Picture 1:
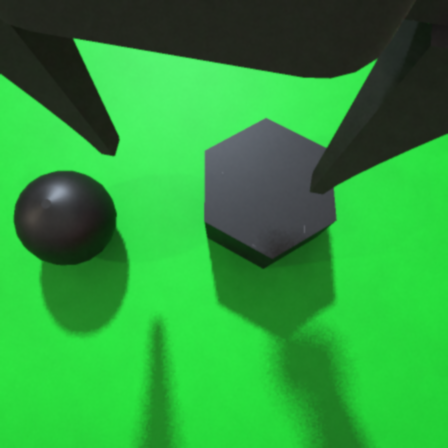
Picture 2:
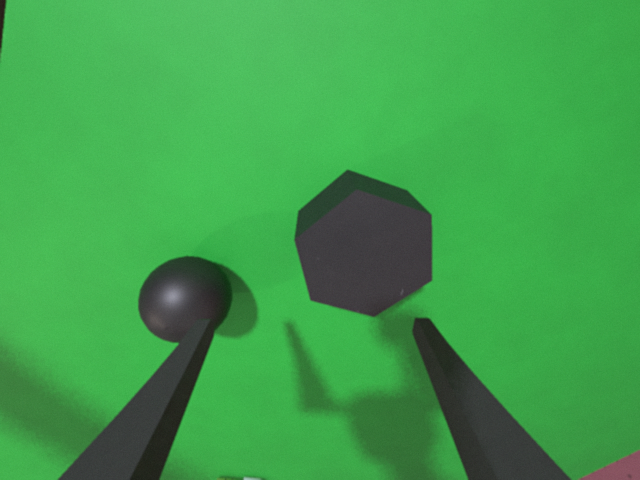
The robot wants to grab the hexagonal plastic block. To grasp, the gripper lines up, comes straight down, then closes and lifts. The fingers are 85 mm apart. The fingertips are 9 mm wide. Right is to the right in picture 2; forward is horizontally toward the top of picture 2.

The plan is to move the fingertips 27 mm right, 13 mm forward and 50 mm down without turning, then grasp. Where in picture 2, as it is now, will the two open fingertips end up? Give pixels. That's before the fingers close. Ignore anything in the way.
[287, 242] and [436, 242]

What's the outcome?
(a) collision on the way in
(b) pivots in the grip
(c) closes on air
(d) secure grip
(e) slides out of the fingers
d
